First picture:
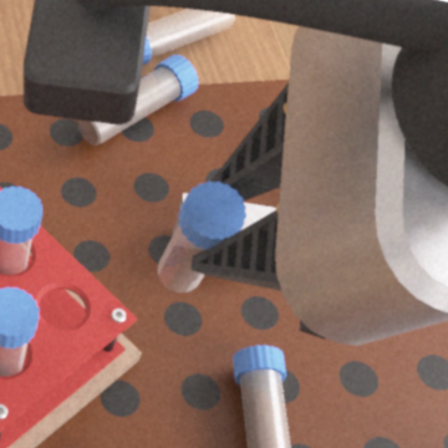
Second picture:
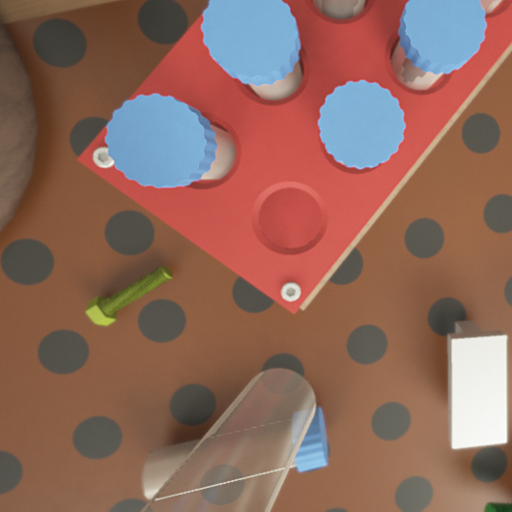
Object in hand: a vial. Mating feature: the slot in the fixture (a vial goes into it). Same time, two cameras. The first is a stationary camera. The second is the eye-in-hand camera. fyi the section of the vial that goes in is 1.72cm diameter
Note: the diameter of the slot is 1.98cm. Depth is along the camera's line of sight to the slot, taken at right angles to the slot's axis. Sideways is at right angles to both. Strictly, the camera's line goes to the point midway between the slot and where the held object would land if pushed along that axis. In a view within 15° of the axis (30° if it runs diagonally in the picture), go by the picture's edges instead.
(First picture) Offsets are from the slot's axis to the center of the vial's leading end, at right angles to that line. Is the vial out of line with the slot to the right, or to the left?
right
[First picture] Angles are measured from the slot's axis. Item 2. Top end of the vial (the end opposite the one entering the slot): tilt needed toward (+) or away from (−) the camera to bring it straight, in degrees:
-10°
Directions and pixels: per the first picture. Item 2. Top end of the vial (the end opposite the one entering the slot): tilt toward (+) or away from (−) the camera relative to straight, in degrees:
10°
